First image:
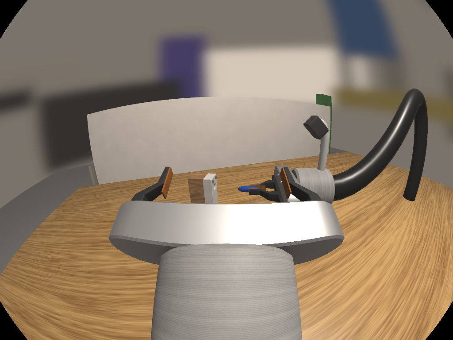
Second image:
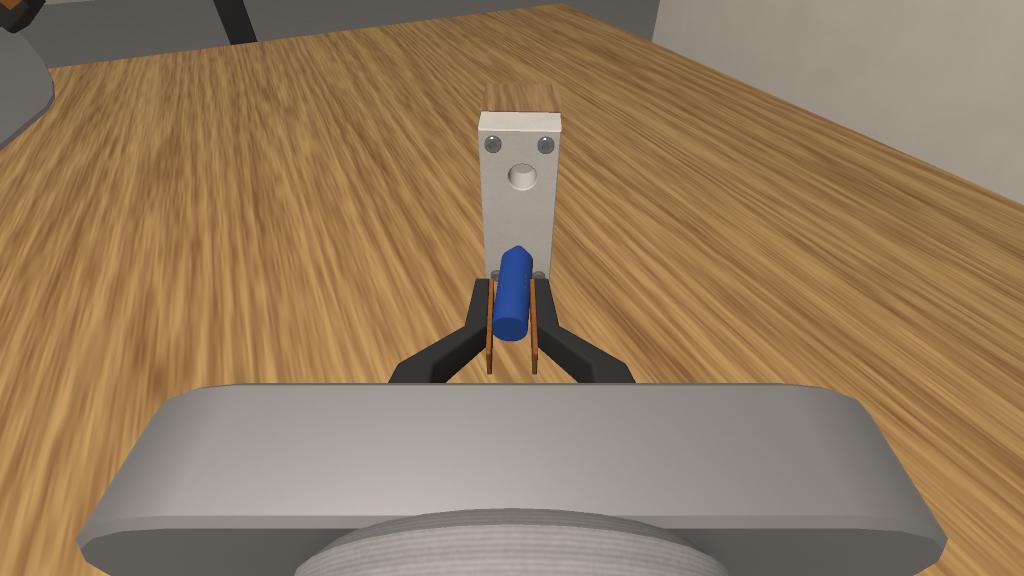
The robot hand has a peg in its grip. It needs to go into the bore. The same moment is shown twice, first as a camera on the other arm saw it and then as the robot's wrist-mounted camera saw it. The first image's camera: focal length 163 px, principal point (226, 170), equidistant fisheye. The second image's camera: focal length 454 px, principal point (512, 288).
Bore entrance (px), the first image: (214, 186)
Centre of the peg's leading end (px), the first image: (238, 188)
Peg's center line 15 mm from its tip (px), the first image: (246, 189)
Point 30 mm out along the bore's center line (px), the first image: (231, 187)
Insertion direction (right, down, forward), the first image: [-0.98, -0.02, 0.20]
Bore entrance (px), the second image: (522, 177)
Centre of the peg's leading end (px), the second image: (518, 248)
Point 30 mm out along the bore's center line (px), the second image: (520, 222)
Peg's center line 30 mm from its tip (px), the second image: (511, 314)
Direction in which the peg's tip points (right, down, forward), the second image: [0.08, -0.70, 0.71]
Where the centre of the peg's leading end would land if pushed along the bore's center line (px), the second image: (521, 182)
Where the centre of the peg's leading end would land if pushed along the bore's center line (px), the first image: (214, 187)
